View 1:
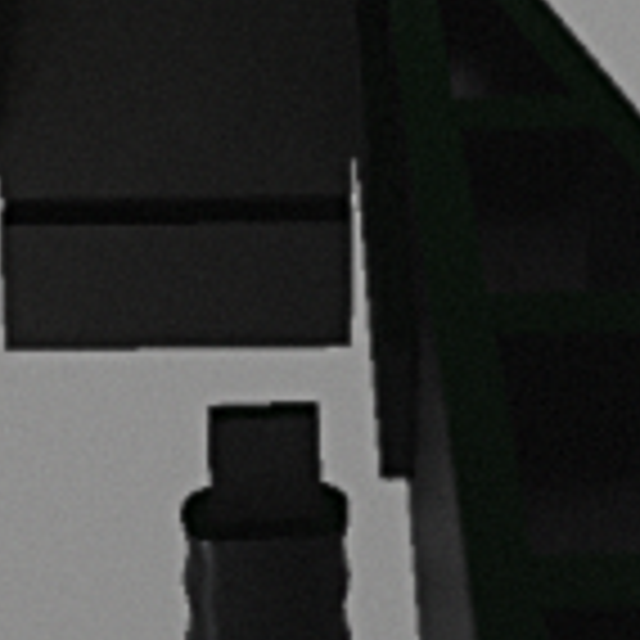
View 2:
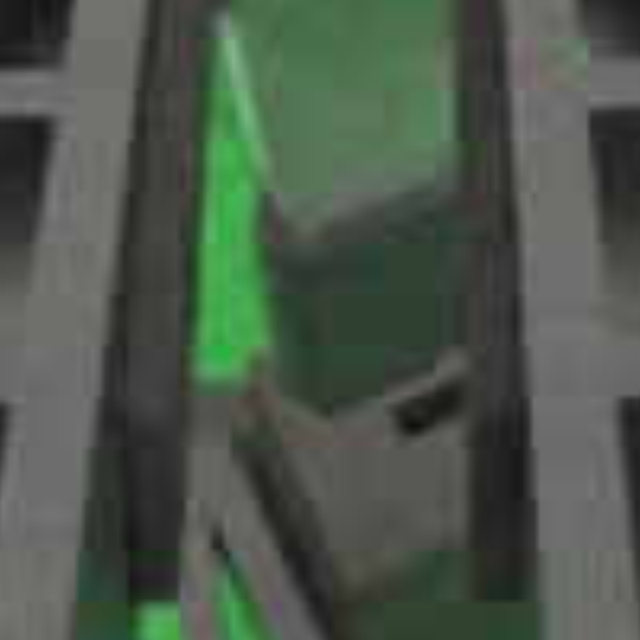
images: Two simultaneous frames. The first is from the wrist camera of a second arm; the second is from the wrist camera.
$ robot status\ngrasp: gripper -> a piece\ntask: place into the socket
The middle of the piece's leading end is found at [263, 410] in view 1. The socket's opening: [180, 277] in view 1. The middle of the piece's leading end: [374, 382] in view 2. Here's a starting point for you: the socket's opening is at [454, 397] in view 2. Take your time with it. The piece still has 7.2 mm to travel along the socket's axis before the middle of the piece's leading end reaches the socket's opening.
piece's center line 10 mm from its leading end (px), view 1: [267, 586]
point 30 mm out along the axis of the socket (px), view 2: [453, 123]
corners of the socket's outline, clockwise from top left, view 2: [388, 408], [505, 354], [521, 386], [403, 441]
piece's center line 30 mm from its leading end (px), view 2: [348, 105]
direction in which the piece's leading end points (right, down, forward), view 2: [0.02, 0.52, 0.85]
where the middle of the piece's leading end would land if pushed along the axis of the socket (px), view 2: [377, 438]
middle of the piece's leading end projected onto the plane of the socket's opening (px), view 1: [263, 279]
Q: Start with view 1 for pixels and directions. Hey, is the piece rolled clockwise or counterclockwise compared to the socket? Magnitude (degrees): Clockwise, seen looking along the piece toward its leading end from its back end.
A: clockwise, 2 degrees
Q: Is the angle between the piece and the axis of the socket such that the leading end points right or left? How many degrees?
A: left, 1 degree
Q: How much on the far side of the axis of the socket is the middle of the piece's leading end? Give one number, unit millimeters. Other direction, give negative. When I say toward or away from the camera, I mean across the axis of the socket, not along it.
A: -0.2
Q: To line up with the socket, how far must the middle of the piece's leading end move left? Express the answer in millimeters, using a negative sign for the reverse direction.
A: 3.7
